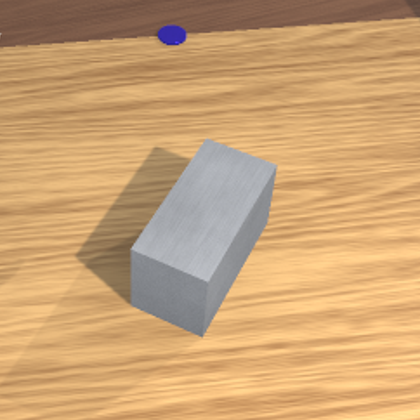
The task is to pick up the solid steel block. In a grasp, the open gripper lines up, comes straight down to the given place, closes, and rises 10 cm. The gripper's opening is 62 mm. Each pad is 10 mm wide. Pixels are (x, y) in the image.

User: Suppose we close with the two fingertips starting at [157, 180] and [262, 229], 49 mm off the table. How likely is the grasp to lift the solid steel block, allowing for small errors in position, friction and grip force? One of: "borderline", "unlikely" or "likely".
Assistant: borderline
